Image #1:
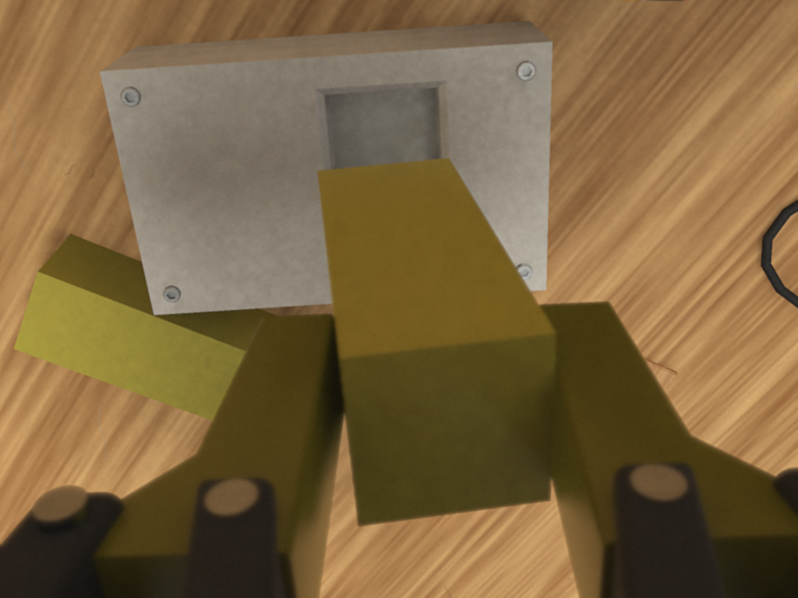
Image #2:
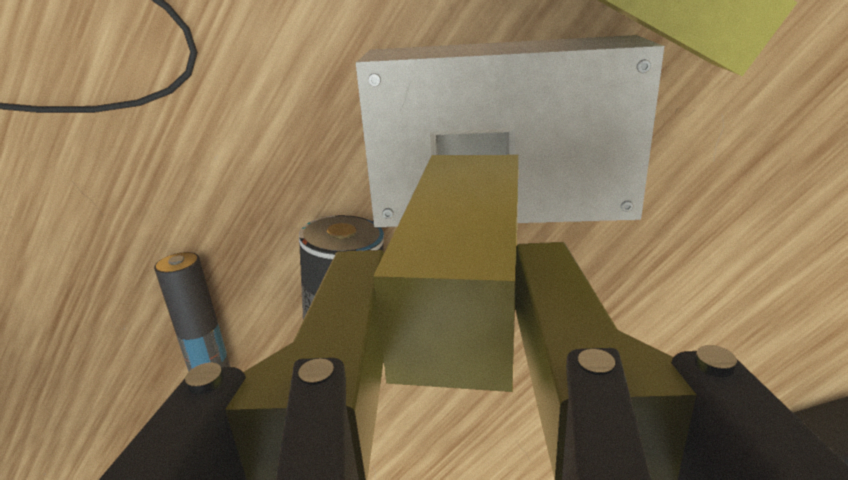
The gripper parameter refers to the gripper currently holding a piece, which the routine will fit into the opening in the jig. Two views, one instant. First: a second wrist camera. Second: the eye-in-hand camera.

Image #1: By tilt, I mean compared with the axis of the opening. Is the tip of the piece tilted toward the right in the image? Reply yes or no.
no
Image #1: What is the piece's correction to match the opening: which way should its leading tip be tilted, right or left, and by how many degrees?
Right, 6 degrees
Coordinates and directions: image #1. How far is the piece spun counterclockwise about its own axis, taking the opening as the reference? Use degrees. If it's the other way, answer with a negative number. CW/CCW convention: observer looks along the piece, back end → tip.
0
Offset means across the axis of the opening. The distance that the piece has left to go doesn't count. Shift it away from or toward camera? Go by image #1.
Toward
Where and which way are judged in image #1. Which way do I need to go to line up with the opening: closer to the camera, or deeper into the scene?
Closer to the camera.
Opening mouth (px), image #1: [385, 149]
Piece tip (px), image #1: [387, 225]
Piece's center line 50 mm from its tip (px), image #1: [431, 366]
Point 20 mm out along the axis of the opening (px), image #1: [386, 178]
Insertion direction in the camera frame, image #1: [-0.02, -0.45, 0.89]
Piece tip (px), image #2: [475, 195]
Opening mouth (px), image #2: [473, 170]
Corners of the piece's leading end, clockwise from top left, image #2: [431, 155], [518, 154], [517, 233], [435, 232]
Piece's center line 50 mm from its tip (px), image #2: [455, 290]
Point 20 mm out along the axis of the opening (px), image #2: [474, 192]
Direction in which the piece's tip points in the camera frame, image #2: [0.16, -0.46, 0.88]
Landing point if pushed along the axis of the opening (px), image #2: [473, 157]
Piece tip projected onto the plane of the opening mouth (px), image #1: [386, 169]
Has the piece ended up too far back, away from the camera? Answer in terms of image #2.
No
